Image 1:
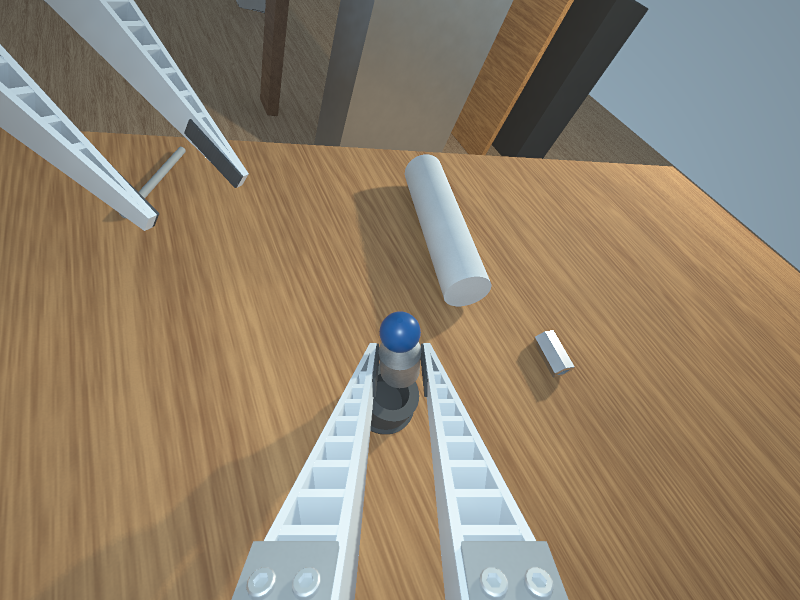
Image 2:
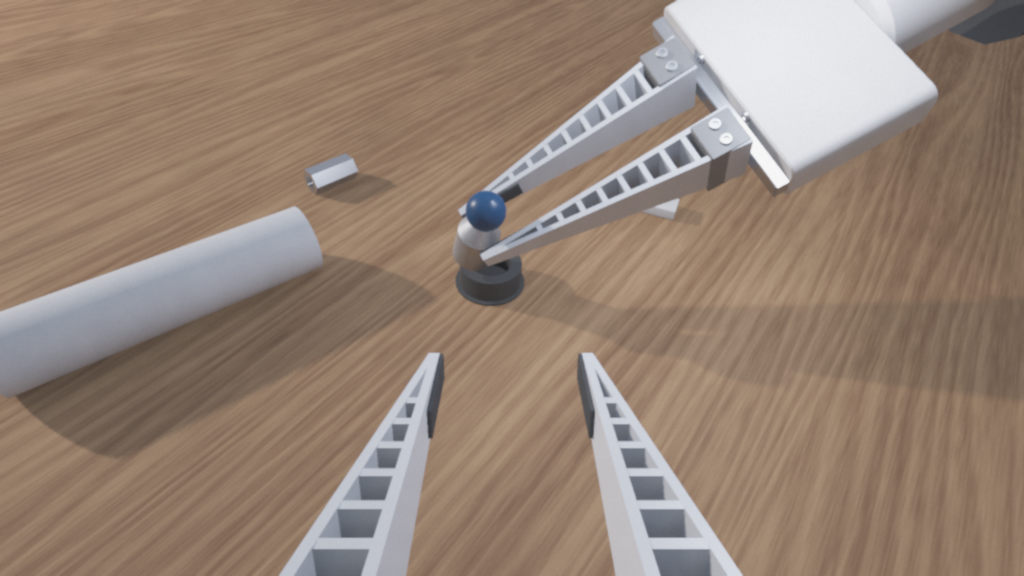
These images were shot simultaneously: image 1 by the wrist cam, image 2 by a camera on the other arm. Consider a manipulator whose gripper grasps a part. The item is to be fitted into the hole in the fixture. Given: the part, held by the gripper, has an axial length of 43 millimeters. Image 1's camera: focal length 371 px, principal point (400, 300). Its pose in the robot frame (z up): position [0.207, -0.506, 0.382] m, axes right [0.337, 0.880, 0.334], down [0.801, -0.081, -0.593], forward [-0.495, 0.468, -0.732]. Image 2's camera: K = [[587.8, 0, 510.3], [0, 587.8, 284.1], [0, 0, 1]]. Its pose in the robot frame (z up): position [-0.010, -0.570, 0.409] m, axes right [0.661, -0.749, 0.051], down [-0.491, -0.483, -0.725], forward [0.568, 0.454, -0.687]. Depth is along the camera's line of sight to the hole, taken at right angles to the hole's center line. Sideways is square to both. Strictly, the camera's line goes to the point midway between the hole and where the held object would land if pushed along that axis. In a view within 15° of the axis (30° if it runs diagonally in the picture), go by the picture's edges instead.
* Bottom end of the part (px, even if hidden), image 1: (399, 370)
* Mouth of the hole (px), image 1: (390, 390)
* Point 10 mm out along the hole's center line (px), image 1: (397, 381)
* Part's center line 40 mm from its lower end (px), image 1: (399, 324)
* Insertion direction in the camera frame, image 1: [-0.33, 0.59, 0.73]
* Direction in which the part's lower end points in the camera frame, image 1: [0.00, 0.62, 0.79]
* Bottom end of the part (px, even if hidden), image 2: (472, 253)
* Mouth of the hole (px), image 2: (490, 262)
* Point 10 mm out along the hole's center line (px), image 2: (491, 246)
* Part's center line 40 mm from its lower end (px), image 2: (488, 203)
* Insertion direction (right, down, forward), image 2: [-0.05, 0.73, 0.69]
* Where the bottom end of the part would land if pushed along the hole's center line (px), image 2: (472, 263)
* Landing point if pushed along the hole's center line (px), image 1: (395, 376)
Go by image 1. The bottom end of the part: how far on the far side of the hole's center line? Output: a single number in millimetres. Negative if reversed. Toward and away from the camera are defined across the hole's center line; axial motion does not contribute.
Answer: 8.5
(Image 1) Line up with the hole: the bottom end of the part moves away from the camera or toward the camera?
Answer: Toward
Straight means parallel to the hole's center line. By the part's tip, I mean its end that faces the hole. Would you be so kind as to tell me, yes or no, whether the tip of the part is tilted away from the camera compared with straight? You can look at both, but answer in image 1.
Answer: Yes
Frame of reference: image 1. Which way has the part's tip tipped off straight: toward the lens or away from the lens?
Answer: Away from the lens, by 12°.
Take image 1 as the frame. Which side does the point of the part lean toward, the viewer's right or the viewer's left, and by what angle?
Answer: The viewer's right, 16°
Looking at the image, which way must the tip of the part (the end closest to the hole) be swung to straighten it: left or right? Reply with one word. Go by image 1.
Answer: left
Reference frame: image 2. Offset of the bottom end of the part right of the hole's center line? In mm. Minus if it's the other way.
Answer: -8.7
